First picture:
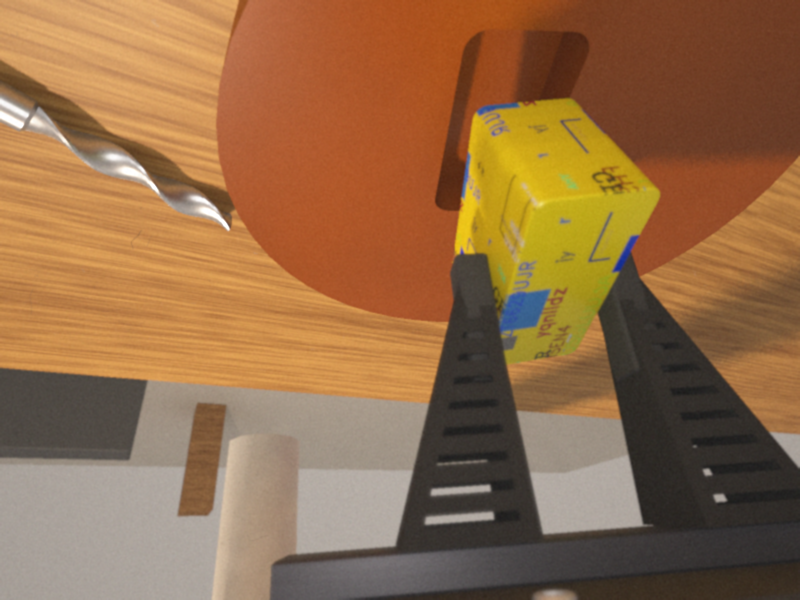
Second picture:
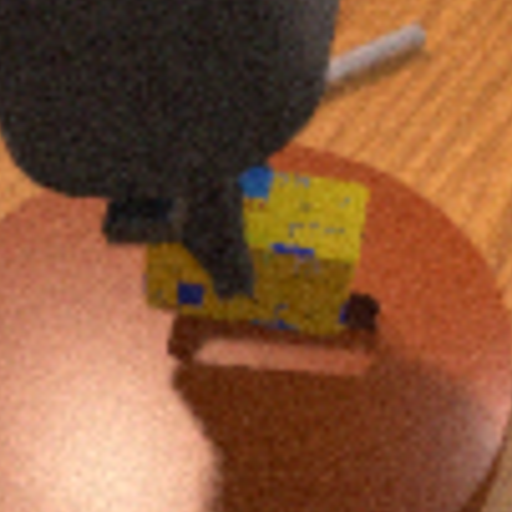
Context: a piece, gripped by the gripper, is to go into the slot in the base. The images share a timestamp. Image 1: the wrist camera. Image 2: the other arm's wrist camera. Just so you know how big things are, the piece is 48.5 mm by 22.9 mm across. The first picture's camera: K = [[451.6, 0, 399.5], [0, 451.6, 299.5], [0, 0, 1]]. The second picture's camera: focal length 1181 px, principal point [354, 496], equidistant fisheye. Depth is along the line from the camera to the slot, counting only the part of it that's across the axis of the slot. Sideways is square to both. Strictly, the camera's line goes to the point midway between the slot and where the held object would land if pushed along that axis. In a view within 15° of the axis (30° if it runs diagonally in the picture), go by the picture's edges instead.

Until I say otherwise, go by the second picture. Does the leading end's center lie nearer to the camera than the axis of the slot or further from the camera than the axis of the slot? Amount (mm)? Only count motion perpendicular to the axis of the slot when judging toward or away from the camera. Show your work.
The second picture: leading end at [247, 284], slot at [273, 325]
The first picture: leading end at [505, 198], slot at [499, 138]
Let g be the gap along the axis, d the offset away from the second picture's camera, and s the offset to the right in the second picture
s ≈ -5.3 mm
In the second picture it looks 10.9 mm out along the axis: 0.64 g + 0.77 d + 0.01 s = 10.9
In the first picture it looks -2.5 mm across the axis (right is positive): -0.98 d + 0.21 s = -2.5
Solving: g = 15.4 mm, d = 1.4 mm
=> Further, 1.4 mm

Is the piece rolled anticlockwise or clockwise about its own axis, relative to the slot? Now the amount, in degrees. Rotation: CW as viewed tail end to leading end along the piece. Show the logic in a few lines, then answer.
Across its leading end, its midline runs from [151, 270] to [344, 299]
Matched to the slot, that would run from [151, 267] to [344, 302]
So it's rolled about 2° anticlockwise
=> Anticlockwise, 2 degrees

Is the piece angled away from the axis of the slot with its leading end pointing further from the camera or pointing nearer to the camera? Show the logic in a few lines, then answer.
If it were straight, the piece would be seen about 42° from end-on
It's seen about 34° from end-on
Its tail end leans 42 - 34 = 8° nearer to the camera, so its leading end points further from the camera
=> Further

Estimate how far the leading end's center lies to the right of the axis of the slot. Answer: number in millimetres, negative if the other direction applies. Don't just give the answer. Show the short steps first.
Leading end at [247, 284], slot at [273, 325]
Gap along the axis ≈ 15.3 mm
Pushed straight in, it lands at [252, 323]
Its miss has a component of 20.7 px to the left
Scale that way ≈ 3.89 px/mm
Offset = 20.7 / 3.89 = 5.3 mm
=> -5.3

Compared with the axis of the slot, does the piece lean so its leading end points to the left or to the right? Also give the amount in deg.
Left, 8 degrees

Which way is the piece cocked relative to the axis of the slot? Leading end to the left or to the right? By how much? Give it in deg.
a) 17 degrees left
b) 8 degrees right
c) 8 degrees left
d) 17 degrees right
c
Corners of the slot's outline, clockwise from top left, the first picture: [467, 28], [597, 32], [521, 210], [432, 211]
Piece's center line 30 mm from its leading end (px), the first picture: [556, 288]
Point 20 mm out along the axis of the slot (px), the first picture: [516, 196]
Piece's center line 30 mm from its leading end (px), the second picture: [256, 211]
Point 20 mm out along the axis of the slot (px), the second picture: [268, 273]
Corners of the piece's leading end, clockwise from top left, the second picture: [159, 233], [349, 262], [339, 338], [142, 308]
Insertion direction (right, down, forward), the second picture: [0.01, 0.52, 0.85]
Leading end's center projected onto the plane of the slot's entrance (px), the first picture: [494, 155]

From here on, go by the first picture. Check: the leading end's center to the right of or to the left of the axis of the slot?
Left

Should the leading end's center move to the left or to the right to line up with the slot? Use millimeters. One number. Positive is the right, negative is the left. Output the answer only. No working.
2.5

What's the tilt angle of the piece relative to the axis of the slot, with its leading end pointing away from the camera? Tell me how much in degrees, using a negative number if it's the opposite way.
6

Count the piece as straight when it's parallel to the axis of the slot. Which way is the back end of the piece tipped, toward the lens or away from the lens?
Toward the lens
